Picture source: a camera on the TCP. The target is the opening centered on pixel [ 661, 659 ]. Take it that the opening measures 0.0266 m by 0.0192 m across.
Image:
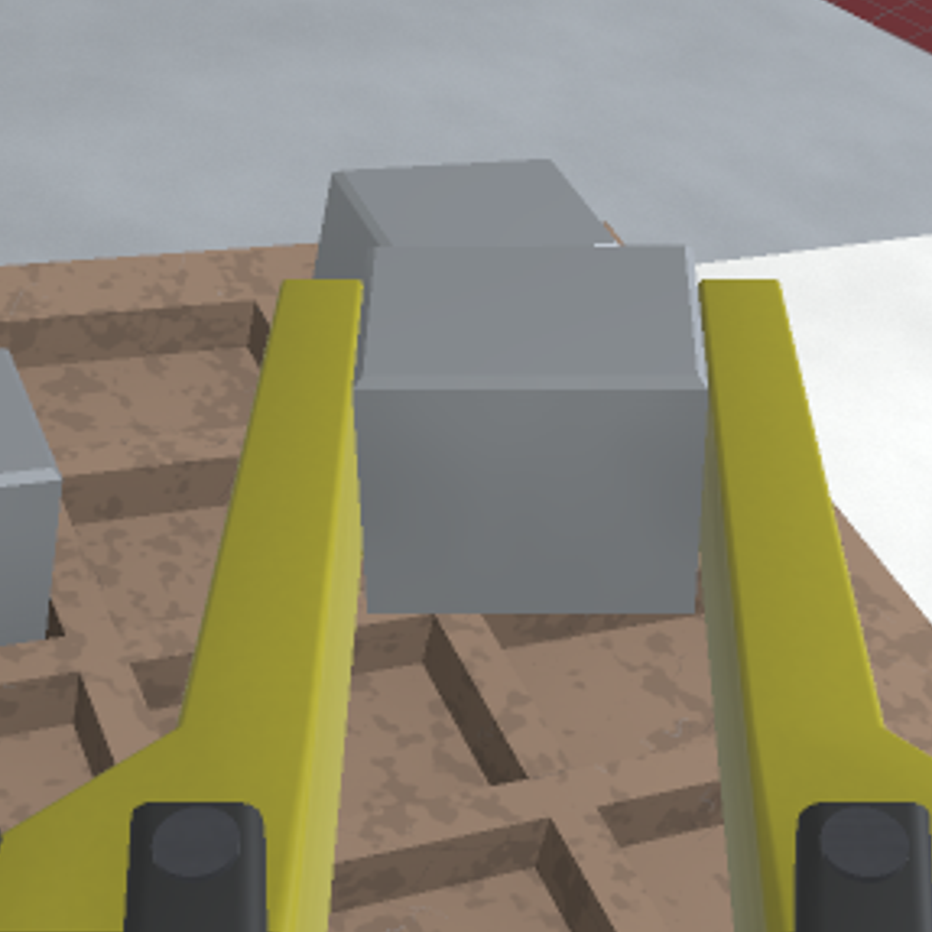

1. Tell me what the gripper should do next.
Swing the held piece's upper end 11 degrees right and 5 degrees away from the camera, pivoting on its leading end. Twist it 25 degrees counterclockwise, as seen from its upper end. Move the held piece 13 mm right and 11 mm away from the camera. Then push it straight in.
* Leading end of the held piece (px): (530, 542)
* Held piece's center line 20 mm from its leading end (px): (530, 336)
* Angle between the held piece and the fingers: 90 degrees
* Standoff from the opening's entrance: 17 mm
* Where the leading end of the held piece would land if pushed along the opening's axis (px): (488, 699)
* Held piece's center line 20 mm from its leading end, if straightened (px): (588, 333)
